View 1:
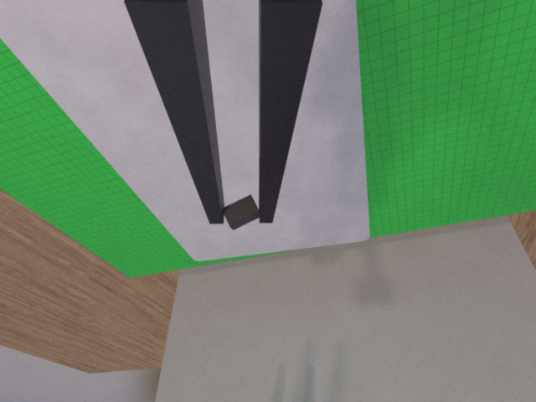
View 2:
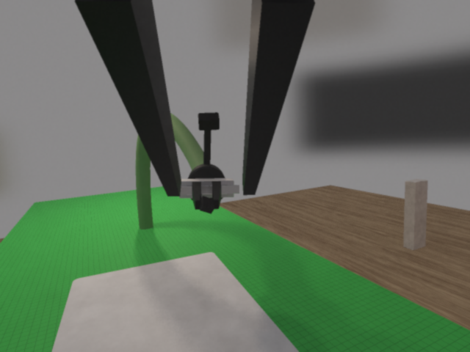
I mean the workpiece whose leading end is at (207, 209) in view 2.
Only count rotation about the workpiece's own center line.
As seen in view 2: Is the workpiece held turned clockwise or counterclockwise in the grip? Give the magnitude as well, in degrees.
25° clockwise
